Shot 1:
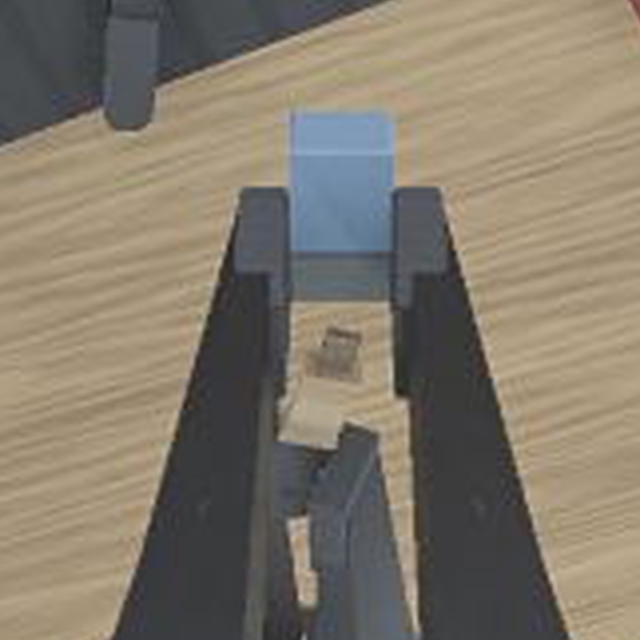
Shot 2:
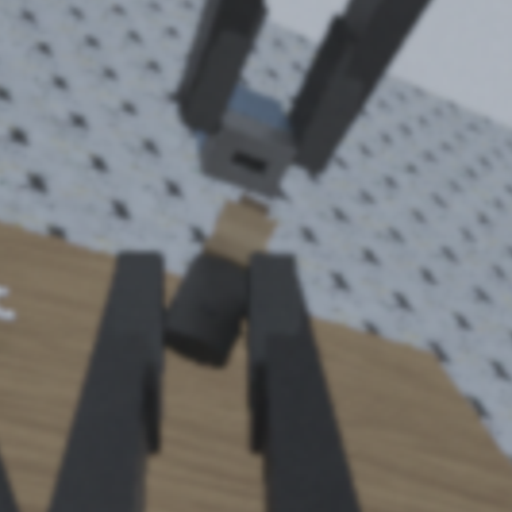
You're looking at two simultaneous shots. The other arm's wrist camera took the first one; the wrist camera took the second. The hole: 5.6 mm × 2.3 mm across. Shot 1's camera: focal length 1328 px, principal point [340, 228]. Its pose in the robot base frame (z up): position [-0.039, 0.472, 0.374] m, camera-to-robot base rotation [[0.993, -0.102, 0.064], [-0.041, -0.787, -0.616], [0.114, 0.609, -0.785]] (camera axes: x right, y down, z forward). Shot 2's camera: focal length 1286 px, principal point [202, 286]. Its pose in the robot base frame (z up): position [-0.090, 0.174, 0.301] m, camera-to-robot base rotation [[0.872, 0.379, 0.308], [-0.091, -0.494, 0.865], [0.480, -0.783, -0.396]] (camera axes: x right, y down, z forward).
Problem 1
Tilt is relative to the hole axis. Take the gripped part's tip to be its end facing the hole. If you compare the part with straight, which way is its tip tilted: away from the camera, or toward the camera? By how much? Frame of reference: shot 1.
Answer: Toward the camera, 6.6 degrees
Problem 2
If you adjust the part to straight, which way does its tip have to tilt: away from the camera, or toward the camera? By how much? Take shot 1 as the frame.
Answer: Away from the camera, 6.6 degrees
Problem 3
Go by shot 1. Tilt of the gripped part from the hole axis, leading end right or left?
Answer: Right
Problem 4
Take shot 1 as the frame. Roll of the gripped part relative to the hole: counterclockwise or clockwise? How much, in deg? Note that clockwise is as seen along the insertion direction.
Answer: Hard to tell from this view: somewhere between 15.0° clockwise and 15.0° counterclockwise. A closer look or another angle would help.
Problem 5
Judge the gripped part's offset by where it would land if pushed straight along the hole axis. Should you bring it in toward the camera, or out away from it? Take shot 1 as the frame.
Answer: In toward the camera
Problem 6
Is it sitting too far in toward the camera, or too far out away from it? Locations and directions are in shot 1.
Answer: Too far out away from it
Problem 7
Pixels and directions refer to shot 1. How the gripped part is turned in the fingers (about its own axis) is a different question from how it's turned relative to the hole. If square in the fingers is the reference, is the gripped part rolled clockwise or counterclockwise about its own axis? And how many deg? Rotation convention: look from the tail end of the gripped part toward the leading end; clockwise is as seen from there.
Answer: Hard to tell from this view: somewhere between 39.0° clockwise and 9.0° clockwise. A closer look or another angle would help.
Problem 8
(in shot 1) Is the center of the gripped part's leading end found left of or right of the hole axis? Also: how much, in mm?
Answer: Right, 0.6 mm
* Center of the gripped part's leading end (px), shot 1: [345, 334]
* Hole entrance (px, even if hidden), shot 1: [340, 281]
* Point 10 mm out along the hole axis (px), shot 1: [340, 337]
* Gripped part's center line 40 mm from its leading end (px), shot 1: [282, 496]
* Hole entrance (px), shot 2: [249, 163]
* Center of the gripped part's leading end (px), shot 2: [255, 202]
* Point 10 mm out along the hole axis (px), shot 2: [255, 189]
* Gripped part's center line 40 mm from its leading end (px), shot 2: [197, 335]
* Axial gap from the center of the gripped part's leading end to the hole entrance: 10.9 mm
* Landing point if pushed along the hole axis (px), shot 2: [248, 174]
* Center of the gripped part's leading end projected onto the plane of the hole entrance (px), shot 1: [345, 273]
